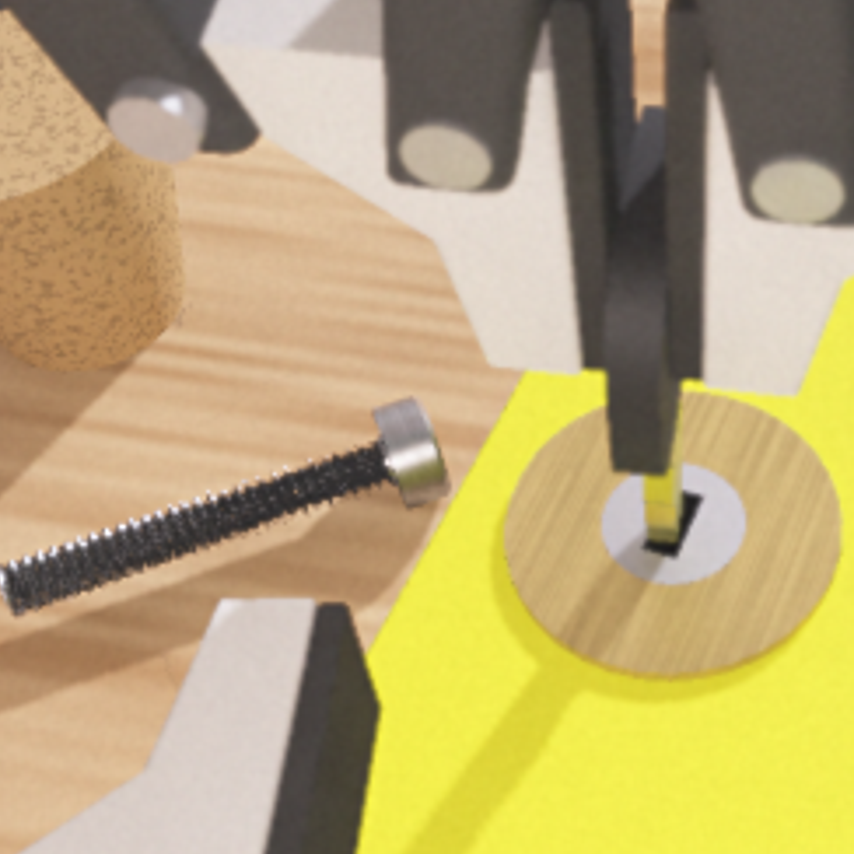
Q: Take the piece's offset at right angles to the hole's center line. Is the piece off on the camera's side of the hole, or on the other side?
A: the camera's side

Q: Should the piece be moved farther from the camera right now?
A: Yes

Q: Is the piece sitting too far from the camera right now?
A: No

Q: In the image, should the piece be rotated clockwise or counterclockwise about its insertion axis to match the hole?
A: clockwise

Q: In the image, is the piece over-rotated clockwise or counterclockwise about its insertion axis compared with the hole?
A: counterclockwise

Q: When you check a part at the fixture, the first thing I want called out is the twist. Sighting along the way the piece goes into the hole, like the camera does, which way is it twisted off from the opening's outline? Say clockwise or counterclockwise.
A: counterclockwise

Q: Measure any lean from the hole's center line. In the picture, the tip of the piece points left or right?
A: left

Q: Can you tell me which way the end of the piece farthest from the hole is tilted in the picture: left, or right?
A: Right

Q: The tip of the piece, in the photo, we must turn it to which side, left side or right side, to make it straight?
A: right

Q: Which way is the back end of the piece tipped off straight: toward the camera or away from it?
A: The back end is tipped toward the camera.

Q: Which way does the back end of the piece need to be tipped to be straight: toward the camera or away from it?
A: The back end needs to be tipped away from the camera.

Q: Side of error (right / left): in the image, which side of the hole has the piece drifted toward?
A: Left

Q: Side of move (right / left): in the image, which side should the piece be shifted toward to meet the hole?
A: Right

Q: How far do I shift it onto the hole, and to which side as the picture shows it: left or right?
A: 0.9 mm to the right
